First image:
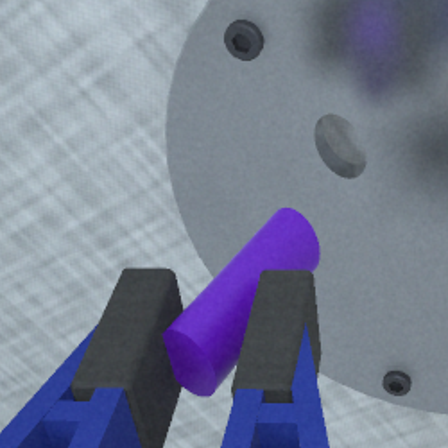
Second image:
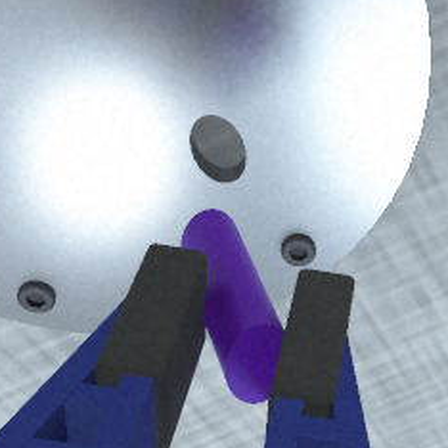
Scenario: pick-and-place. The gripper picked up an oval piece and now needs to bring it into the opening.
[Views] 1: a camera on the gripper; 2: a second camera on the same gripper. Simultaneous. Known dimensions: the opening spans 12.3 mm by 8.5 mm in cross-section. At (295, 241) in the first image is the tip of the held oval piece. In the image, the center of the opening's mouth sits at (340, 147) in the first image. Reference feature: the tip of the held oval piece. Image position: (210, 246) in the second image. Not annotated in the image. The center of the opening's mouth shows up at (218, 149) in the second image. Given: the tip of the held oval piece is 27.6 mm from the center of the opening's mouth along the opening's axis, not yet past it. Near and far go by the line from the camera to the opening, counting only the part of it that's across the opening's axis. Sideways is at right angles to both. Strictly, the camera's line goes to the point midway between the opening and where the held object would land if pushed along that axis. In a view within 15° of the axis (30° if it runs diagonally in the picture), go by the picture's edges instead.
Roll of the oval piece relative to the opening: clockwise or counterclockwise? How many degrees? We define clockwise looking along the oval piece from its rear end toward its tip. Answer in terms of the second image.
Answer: clockwise, 18°
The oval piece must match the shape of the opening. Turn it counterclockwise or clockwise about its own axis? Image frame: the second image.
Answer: counterclockwise
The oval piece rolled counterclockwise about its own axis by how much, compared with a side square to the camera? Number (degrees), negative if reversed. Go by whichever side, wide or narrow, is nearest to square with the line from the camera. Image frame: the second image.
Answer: -20
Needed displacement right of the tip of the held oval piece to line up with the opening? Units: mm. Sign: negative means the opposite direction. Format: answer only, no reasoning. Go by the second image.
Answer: 0
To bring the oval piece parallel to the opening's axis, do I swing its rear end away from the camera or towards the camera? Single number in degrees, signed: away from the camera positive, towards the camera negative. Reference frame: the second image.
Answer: 4
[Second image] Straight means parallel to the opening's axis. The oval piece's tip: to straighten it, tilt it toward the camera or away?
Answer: Toward, by 4°.
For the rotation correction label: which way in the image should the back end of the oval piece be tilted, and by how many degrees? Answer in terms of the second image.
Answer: Left, 14°
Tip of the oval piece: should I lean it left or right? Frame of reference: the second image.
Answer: Right.
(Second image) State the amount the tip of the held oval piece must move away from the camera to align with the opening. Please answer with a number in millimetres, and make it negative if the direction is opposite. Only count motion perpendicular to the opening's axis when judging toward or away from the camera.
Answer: 0
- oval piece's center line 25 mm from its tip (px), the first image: (198, 353)
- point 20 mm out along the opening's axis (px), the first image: (309, 213)
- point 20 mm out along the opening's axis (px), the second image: (212, 217)
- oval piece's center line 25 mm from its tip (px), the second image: (254, 354)
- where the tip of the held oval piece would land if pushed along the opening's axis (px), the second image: (218, 150)
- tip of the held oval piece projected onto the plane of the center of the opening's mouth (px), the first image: (340, 147)
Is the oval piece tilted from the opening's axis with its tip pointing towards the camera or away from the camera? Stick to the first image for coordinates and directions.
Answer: towards
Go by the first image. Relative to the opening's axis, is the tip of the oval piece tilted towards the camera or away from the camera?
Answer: towards
